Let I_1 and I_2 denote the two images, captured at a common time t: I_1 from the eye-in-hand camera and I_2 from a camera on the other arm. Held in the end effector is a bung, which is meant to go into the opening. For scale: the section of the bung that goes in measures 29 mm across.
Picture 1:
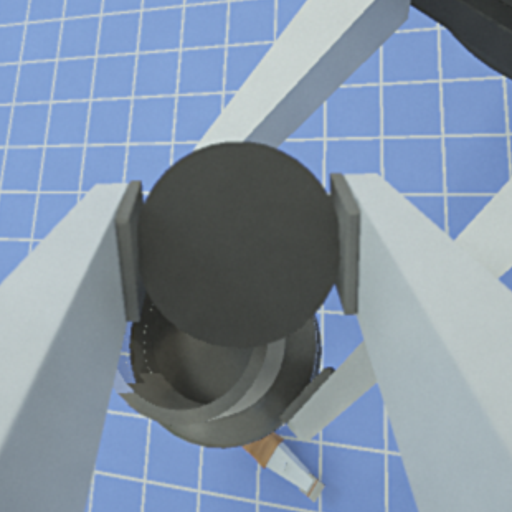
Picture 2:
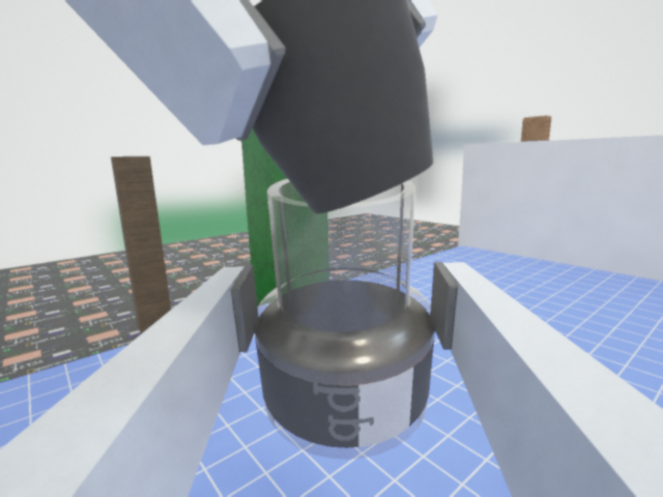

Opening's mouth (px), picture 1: (181, 326)
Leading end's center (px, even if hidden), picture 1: (237, 221)
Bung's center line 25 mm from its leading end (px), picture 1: (237, 240)
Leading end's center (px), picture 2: (371, 187)
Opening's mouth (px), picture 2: (341, 186)
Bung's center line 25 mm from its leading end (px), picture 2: (313, 42)
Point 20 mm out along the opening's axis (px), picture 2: (339, 95)
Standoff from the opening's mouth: 5.1 mm
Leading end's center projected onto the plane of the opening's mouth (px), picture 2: (371, 214)
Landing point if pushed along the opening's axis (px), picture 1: (241, 227)
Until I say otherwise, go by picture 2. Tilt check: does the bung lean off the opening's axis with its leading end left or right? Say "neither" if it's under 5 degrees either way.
Right
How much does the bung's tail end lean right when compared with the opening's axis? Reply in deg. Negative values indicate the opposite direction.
-22
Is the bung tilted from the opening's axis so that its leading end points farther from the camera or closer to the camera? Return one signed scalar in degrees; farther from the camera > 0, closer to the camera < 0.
-7
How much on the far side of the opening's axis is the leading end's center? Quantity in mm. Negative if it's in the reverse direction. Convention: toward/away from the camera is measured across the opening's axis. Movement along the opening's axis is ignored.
-21.9
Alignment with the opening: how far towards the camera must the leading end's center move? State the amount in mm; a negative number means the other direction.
-21.9
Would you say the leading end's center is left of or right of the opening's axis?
Right
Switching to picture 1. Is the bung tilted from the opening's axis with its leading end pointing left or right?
Left
